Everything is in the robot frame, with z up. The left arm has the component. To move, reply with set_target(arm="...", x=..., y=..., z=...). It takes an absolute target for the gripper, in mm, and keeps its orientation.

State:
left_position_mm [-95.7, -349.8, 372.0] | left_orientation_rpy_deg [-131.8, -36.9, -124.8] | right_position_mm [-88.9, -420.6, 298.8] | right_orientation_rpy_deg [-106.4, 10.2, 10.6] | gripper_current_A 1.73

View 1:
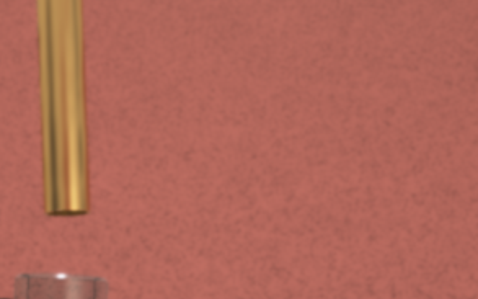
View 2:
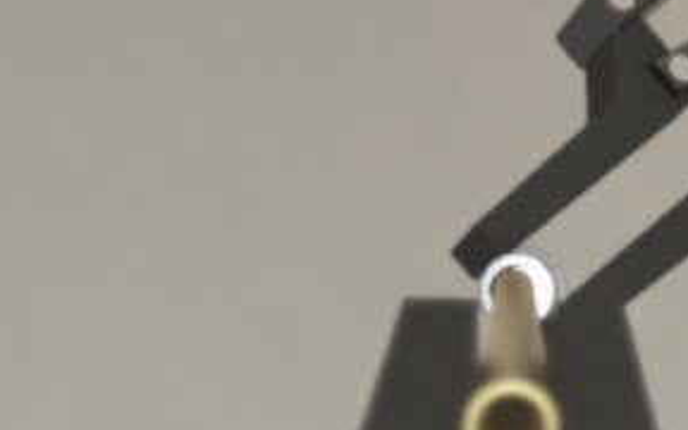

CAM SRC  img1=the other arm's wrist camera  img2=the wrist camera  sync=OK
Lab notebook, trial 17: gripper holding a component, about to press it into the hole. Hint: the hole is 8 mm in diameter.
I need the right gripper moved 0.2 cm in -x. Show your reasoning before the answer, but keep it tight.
Now at [-88.9, -420.6, 298.8]
Move by [-2.0, 0.0, 0.0]
x: -88.9 - 2.0 = -90.9
y: -420.6 + 0.0 = -420.6
z: 298.8 + 0.0 = 298.8
Answer: set_target(arm="right", x=-90.9, y=-420.6, z=298.8)
